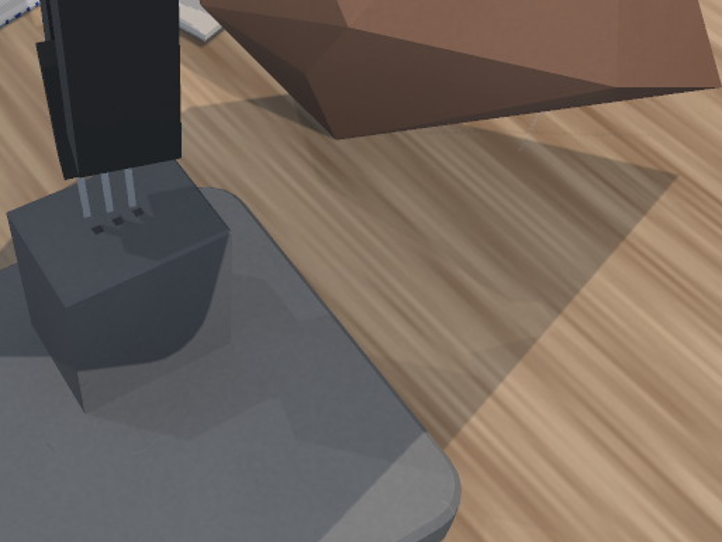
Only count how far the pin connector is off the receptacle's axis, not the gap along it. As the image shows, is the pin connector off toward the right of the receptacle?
No

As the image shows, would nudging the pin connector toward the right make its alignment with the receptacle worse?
No

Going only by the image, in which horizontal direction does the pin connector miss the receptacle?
Leftward

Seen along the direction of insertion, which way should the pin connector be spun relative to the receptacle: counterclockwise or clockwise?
It should be spun counterclockwise.

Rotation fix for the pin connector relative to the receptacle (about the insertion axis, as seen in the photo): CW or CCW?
CCW
